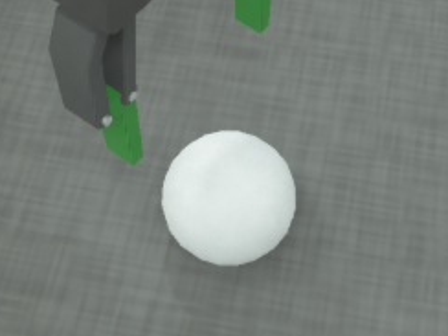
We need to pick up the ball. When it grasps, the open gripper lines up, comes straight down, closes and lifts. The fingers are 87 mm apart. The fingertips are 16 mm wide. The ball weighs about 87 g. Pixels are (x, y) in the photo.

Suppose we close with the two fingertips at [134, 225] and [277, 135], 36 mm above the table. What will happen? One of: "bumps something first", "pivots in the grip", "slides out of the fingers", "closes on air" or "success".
success
